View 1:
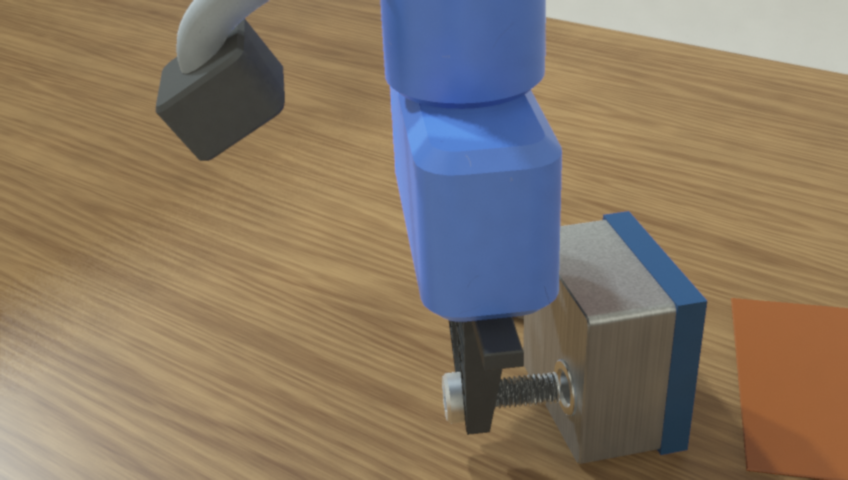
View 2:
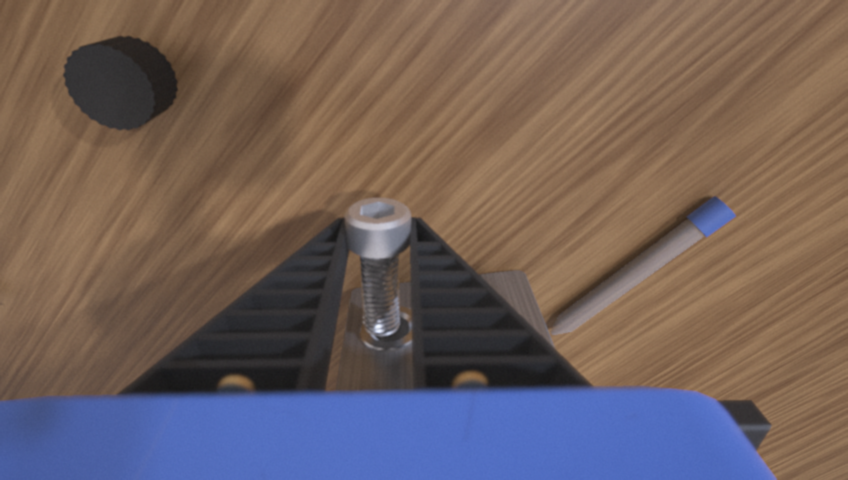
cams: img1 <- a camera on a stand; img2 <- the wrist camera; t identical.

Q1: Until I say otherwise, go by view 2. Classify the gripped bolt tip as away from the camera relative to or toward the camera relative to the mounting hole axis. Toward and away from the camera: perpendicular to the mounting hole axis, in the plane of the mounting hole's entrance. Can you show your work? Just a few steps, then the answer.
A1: View 2: leading end at (381, 324), mounting hole at (390, 326)
View 1: leading end at (556, 387), mounting hole at (563, 387)
Let g be the gap along the axis, d the offset away from view 2's camera, and s the offset to the right in view 2
s ≈ -2.9 mm
In view 2 it looks 1.0 mm out along the axis: 0.74 g + 0.67 d + 0.01 s = 1.0
In view 1 it looks -0.7 mm across the axis (down is positive): 0.86 d - 0.51 s = -0.7
Solving: g = 3.7 mm, d = -2.5 mm
Answer: Toward
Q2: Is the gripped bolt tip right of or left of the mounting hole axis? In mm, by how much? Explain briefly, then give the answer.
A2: Leading end at (381, 324), mounting hole at (390, 326)
Gap along the axis ≈ 3.6 mm
Pushed straight in, it lands at (383, 333)
Its miss has a component of 8.8 px left
Scale that way ≈ 3.0 px/mm
Offset = 8.8 / 3.0 = 2.9 mm
Answer: Left, 2.9 mm
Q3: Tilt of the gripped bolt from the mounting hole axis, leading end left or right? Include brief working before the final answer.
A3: Leading end at (381, 324)
30 mm back along its center line: (379, 247)
If it were straight, that would be at (365, 249)
The difference has a component of 13.3 px right
At about 3.42 px/mm, that's 13.3 / 3.42 = 3.9 mm
Its tail end leans asin(3.9 / 30) = 7° that way, so its leading end points left
Answer: Left
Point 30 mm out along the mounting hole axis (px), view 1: (487, 401)
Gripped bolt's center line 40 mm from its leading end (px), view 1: (450, 398)
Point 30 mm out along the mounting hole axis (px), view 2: (376, 252)
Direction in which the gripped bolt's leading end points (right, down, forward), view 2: [-0.02, 0.86, 0.51]
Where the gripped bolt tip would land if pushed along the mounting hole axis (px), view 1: (566, 385)
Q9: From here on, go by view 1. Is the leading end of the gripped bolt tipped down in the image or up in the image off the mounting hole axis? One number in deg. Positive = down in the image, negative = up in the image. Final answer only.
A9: 4
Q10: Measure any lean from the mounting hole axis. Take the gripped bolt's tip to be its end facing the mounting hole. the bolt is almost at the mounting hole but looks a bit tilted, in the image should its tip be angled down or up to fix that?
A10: its tip should be angled up.
